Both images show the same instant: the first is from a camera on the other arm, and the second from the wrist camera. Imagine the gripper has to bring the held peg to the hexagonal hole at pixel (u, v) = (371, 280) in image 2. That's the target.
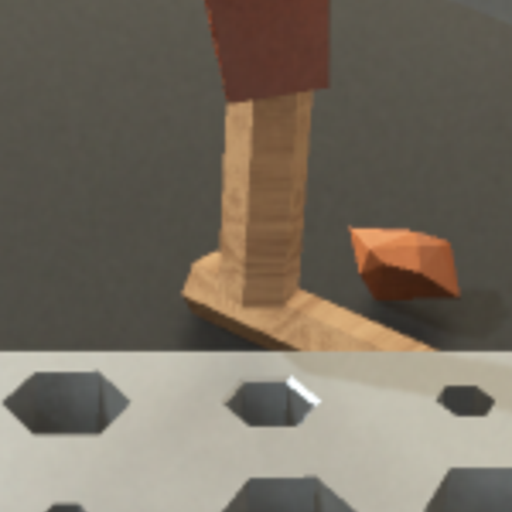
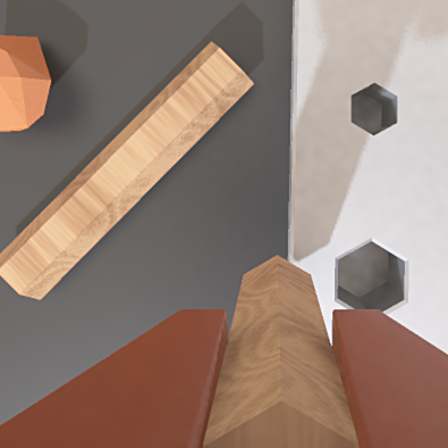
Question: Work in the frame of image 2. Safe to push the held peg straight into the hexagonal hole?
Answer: Not yet. Shift the held peg 19.0 mm right and 0.6 mm toward the top of the picture. Then guide it straight in.
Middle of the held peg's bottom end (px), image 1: (258, 290)
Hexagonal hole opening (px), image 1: (270, 401)
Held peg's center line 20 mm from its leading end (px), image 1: (264, 191)
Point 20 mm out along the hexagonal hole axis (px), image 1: (278, 301)
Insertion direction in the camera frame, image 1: [-0.08, 0.88, 0.46]
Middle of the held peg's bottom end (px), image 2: (277, 294)
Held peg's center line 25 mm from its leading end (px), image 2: (278, 331)
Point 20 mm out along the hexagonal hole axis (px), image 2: (387, 301)
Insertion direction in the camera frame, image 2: [0.00, 0.04, 1.00]
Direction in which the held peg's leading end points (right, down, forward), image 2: [-0.01, 0.03, 1.00]
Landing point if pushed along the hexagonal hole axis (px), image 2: (277, 283)
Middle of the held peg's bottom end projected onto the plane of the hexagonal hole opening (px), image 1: (254, 342)
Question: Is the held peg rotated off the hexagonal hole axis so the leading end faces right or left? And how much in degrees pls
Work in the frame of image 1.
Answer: 1° right
